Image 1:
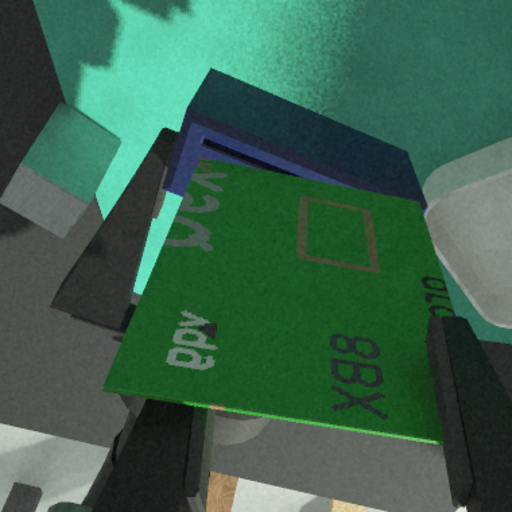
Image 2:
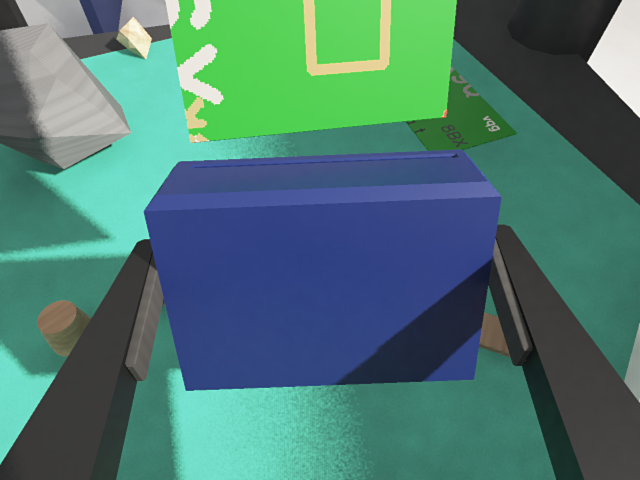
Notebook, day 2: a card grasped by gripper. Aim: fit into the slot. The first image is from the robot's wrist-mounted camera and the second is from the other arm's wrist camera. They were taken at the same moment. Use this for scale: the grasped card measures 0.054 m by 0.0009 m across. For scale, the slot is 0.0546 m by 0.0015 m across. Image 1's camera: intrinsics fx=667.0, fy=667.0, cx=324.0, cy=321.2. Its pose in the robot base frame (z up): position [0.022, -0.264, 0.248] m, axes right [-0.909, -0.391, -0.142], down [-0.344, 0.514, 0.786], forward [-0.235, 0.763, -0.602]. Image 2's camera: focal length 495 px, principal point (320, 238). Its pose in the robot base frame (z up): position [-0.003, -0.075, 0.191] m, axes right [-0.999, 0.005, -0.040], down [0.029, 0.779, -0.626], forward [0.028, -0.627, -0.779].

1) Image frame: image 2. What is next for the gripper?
Twist the card 11 degrees clockwise, as seen from its tail end. Shift the card 0.0029 m toward the camera. Then slide it straight in.
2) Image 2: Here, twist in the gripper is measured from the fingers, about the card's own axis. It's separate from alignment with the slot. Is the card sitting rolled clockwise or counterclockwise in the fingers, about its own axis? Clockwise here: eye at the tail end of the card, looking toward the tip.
Clockwise
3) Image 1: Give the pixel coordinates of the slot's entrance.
(307, 183)
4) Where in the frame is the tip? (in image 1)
(311, 181)
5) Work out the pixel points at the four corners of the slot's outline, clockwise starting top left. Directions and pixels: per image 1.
(207, 139), (403, 218), (400, 223), (205, 145)
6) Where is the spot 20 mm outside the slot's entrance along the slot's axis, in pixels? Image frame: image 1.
(306, 214)
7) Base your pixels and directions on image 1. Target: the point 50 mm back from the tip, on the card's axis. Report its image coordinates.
(309, 286)
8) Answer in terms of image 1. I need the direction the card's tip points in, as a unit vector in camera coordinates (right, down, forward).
[-0.01, -0.55, 0.83]
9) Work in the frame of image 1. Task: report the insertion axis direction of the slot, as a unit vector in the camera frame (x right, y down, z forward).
[-0.02, -0.53, 0.85]
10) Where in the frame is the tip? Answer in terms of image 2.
(323, 129)
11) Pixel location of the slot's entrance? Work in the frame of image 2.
(324, 160)
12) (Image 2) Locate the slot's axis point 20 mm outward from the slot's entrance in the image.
(320, 60)
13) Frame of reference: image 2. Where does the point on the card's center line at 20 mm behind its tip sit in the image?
(319, 25)
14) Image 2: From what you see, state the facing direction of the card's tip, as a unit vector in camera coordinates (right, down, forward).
[0.04, 0.86, 0.50]
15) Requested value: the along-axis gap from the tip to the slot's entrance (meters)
0.0058 m
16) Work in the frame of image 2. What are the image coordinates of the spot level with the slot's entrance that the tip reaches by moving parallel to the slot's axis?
(324, 156)
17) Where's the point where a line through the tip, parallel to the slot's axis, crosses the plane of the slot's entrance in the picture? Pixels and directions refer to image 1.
(311, 172)
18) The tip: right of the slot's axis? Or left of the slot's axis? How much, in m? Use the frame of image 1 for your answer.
Right, 0.0011 m
